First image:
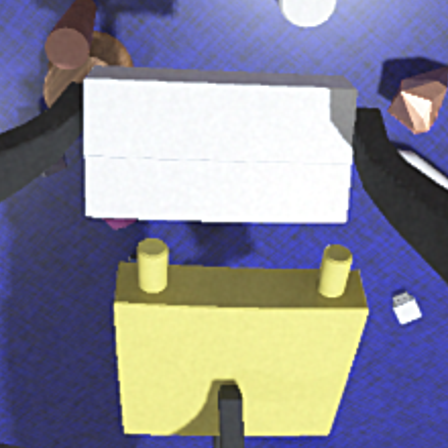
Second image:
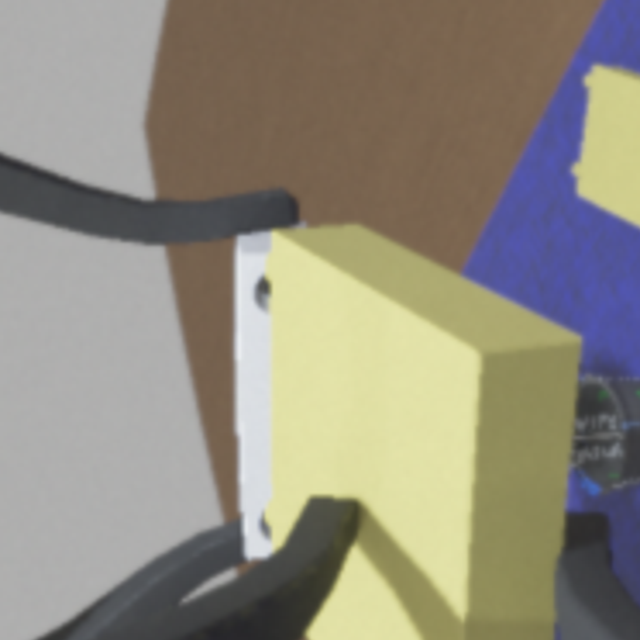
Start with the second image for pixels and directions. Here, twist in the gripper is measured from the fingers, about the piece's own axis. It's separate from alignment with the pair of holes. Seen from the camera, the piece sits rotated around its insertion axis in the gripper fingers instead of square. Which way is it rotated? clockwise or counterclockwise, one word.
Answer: clockwise
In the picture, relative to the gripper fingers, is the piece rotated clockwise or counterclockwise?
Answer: It's rotated clockwise.
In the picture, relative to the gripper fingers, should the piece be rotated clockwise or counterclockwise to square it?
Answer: It should be rotated counterclockwise.
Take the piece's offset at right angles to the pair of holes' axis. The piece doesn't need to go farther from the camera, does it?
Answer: Yes, it does.
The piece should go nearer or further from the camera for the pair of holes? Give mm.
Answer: Further, 7.3 mm.
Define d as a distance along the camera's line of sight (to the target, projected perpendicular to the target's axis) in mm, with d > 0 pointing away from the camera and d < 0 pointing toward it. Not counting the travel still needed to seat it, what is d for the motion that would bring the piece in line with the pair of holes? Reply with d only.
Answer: 7.3
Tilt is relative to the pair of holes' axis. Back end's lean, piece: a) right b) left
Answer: a
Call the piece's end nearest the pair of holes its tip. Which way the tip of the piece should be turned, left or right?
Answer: It should be turned to the right.
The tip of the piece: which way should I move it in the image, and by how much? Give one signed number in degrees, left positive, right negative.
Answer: -18°
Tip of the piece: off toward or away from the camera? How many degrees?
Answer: Toward, 5°
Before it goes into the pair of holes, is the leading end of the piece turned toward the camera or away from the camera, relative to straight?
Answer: toward
